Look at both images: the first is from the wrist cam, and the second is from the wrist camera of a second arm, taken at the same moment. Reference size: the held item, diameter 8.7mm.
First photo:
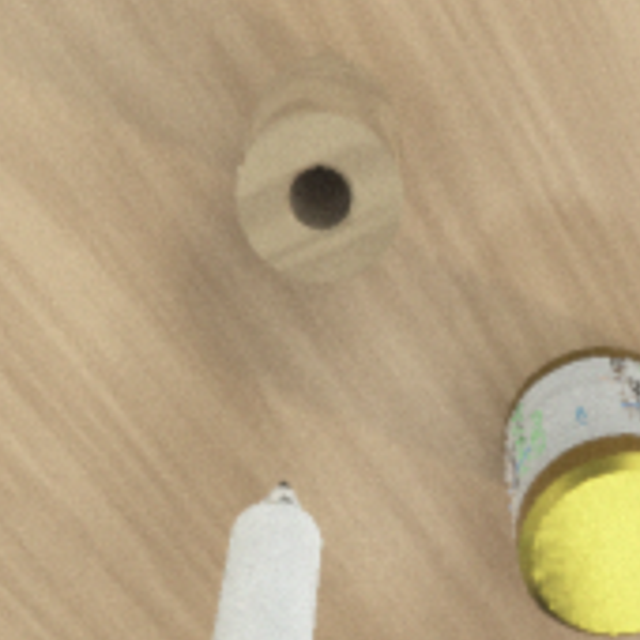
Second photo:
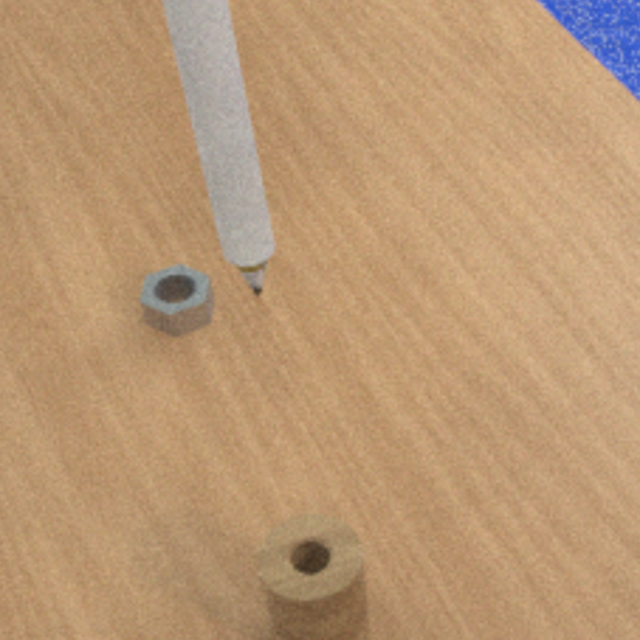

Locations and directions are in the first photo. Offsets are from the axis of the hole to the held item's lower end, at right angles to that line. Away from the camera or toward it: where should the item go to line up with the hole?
Toward it

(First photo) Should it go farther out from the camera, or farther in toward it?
Farther in toward the camera, 1.3 mm.

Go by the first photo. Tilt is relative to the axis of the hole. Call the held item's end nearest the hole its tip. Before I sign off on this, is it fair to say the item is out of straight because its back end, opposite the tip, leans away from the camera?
Yes

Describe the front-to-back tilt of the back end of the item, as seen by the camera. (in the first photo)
Leaning away from the camera

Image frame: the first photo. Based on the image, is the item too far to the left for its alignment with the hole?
Yes

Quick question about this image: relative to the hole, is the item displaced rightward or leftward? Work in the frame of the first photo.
It's displaced leftward.
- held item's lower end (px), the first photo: x=284, y=484
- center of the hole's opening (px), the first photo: x=320, y=200
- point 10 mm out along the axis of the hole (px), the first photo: x=317, y=224
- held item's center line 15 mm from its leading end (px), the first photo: x=273, y=563
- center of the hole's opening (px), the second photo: x=310, y=555
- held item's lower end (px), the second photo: x=258, y=294
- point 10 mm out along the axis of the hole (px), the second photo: x=306, y=531
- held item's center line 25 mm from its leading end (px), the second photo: x=234, y=184
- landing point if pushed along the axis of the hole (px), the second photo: x=304, y=559
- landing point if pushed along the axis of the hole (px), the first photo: x=312, y=209
